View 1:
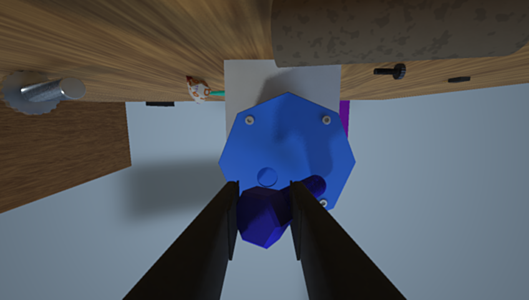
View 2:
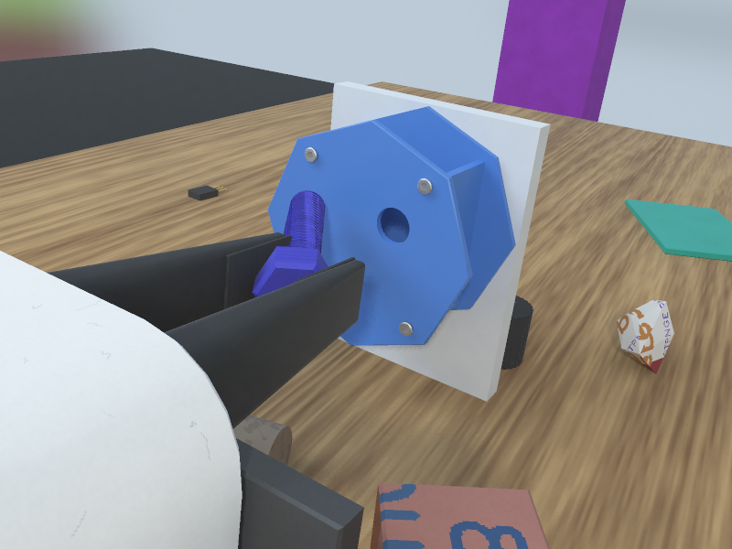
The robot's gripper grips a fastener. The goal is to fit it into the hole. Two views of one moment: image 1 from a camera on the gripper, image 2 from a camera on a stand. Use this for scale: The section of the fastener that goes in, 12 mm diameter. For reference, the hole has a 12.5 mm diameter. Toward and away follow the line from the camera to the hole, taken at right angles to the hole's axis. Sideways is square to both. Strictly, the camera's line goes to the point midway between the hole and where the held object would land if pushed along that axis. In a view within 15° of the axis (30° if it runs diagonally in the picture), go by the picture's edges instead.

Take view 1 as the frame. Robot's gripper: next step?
Swing the fastener's back end 30 degrees right and 18 degrees away from the camera, pivoting on its tip. Move the fastener 24.9 mm left and 12.3 mm toward the camera. Then push it straight in.
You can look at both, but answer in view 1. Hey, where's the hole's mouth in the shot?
(267, 177)
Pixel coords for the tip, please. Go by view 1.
(316, 184)
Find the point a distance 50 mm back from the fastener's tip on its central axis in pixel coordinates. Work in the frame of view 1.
(268, 211)
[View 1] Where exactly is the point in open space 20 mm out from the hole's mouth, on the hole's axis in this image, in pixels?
(268, 188)
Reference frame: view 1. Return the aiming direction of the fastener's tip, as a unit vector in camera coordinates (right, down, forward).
[0.56, -0.08, 0.83]
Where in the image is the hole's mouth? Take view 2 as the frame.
(392, 226)
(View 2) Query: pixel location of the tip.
(307, 206)
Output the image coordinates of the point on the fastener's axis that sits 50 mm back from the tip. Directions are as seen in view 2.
(296, 277)
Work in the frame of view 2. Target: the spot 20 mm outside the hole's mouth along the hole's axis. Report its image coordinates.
(358, 242)
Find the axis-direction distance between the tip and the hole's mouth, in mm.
9.9 mm
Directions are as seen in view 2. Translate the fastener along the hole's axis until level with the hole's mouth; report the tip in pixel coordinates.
(325, 199)
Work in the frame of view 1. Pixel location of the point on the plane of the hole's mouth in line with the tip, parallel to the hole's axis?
(312, 179)
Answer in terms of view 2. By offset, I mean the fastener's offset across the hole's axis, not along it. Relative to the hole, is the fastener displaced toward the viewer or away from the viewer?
Away from the viewer
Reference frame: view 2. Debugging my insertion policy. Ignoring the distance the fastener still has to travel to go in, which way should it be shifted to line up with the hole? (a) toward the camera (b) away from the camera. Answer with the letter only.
a
